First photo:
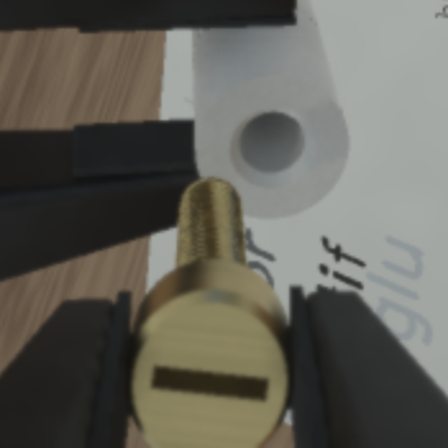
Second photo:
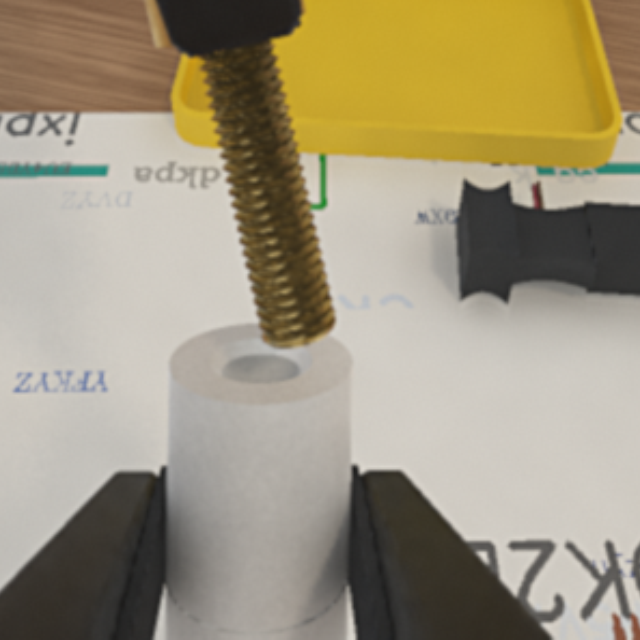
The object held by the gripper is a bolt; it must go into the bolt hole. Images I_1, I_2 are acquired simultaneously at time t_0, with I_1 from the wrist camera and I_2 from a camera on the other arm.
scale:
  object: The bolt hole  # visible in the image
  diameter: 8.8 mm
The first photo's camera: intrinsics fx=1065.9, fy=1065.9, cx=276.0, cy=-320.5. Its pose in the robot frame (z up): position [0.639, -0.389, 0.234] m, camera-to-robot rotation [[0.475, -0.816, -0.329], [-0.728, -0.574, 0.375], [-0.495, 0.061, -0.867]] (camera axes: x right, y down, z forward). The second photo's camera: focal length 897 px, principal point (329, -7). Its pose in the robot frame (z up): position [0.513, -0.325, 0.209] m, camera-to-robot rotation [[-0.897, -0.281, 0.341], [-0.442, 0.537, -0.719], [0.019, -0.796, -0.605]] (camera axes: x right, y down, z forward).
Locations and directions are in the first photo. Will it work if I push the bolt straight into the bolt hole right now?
Not yet. Swing the bolt's back end 14° farther from the camera, pivoting on its tip. Shift the bolt 9 mm right and 3 mm closer to the camera. Then push it straight in.
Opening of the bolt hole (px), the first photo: (272, 148)
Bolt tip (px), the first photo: (211, 208)
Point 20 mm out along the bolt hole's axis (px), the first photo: (288, 250)
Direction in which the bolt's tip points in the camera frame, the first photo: [-0.06, 0.09, 0.99]
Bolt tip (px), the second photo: (300, 330)
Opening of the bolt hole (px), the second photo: (261, 359)
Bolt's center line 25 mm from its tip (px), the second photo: (246, 94)
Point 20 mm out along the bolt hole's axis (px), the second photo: (264, 180)
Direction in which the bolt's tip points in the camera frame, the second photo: [0.21, 0.97, 0.09]
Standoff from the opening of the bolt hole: 7 mm
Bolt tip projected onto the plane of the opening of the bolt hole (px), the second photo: (298, 394)
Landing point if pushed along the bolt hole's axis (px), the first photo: (209, 176)
